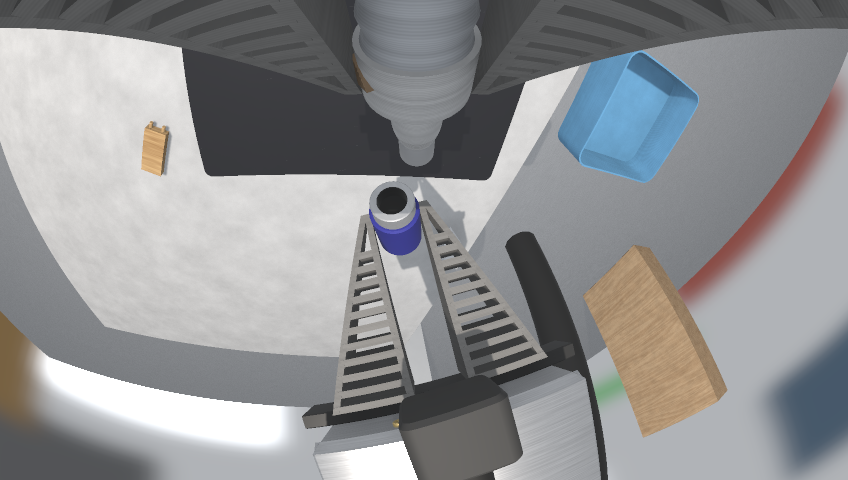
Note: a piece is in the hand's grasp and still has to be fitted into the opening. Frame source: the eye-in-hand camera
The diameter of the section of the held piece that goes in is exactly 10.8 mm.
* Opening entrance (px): (391, 200)
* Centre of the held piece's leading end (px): (416, 152)
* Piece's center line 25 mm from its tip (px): (416, 102)
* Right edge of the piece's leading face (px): (432, 150)
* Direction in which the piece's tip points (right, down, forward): [-0.01, 0.26, 0.97]
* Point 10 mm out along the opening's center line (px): (388, 186)
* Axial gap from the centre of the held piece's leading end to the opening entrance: 21.5 mm
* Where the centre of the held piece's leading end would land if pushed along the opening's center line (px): (419, 185)
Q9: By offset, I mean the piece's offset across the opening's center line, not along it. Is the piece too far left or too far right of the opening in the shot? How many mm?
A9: Right, 10.9 mm
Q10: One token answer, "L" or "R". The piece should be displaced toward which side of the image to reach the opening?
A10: L
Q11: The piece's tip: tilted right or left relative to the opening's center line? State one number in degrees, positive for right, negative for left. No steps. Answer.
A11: -1
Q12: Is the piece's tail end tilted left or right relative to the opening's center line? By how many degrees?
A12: 1 deg right
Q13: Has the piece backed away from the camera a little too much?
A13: Yes
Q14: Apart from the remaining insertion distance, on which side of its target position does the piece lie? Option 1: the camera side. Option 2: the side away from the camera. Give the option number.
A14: 2
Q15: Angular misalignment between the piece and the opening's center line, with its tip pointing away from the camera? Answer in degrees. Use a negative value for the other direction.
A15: 6
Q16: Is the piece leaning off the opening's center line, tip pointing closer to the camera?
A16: No
